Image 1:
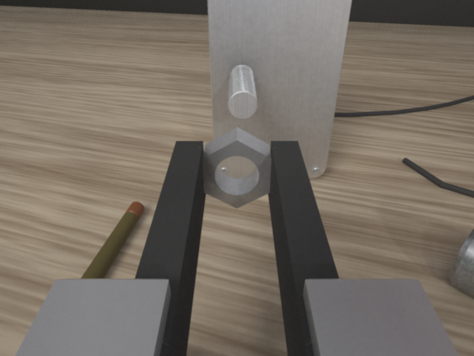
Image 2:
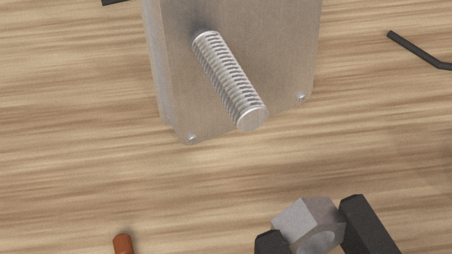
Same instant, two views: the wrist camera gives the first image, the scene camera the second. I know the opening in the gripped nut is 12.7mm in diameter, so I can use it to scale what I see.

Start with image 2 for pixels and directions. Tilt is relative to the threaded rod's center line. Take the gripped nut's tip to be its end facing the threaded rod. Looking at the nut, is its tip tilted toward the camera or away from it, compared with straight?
away

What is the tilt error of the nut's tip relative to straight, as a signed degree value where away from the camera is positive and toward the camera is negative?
+3°

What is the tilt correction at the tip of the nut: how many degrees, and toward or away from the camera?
3° toward the camera

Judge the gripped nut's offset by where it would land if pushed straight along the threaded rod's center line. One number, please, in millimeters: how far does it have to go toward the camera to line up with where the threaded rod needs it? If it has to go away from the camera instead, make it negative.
+3.4 mm

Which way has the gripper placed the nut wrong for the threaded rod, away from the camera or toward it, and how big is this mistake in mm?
Away from the camera, 3.4 mm.

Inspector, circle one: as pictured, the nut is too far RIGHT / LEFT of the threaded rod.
Left
